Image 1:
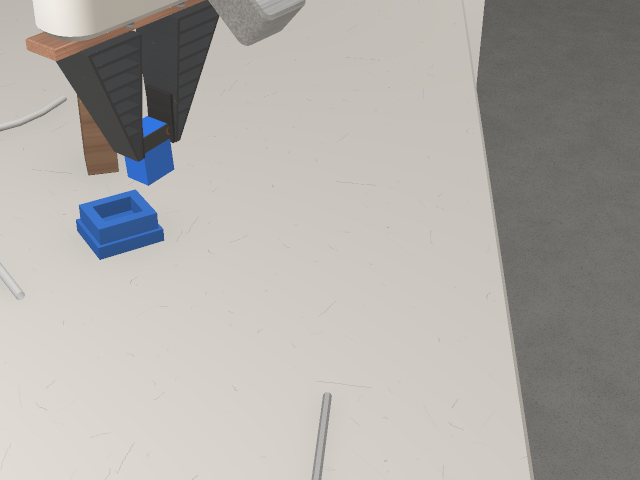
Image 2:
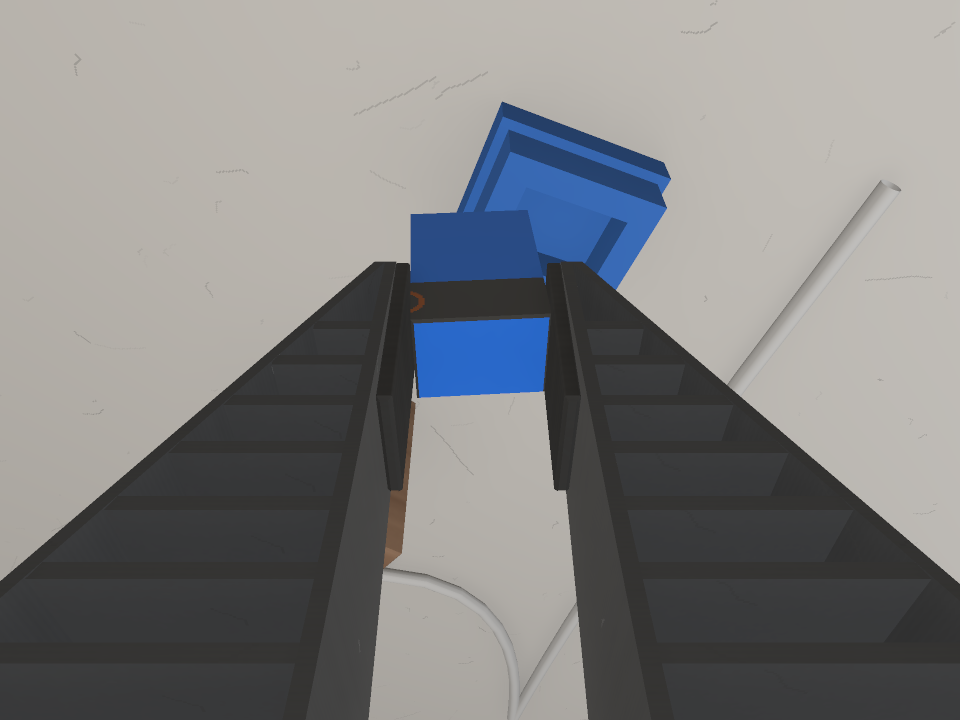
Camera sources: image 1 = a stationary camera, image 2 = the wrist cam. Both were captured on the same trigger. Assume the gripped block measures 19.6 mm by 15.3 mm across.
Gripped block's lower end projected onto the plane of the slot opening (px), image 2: x=470, y=200
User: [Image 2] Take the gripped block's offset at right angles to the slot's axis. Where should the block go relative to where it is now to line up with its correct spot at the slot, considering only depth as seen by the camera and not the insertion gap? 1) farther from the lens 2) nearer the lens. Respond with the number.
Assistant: 1
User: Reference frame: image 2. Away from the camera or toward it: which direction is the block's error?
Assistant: Toward the camera.
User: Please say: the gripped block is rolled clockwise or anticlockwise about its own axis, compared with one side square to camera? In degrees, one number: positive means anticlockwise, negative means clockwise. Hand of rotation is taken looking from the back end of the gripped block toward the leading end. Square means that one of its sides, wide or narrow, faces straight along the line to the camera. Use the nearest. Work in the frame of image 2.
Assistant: -5
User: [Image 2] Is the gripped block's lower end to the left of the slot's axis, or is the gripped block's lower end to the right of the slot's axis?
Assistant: Left
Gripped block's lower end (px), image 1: x=151, y=173
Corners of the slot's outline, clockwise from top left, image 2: x=526, y=187, x=627, y=222, x=587, y=289, x=492, y=259
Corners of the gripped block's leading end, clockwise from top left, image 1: x=128, y=177, x=154, y=161, x=174, y=169, x=148, y=186
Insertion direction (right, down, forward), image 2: [0.00, -0.65, 0.76]
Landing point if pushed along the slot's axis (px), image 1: x=153, y=201
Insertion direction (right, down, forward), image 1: [-0.01, 0.84, 0.55]
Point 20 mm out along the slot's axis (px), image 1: x=114, y=176
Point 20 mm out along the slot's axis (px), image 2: x=568, y=301
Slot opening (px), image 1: x=117, y=208
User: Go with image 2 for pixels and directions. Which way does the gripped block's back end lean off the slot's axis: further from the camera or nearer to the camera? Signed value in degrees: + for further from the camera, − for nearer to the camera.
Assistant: +1
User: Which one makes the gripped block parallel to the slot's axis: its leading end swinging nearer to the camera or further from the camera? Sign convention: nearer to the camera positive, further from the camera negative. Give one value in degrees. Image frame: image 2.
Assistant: -1
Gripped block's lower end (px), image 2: x=469, y=249
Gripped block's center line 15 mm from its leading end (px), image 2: x=475, y=302
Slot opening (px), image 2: x=558, y=241
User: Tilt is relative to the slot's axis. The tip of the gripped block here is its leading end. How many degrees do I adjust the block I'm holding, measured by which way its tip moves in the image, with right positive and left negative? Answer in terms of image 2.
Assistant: 4°
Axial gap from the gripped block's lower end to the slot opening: 17.0 mm
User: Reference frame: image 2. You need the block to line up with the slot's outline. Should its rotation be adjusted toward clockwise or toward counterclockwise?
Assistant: It should be adjusted toward clockwise.
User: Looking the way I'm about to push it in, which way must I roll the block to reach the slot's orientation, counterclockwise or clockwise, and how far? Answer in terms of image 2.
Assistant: Clockwise, 21°.
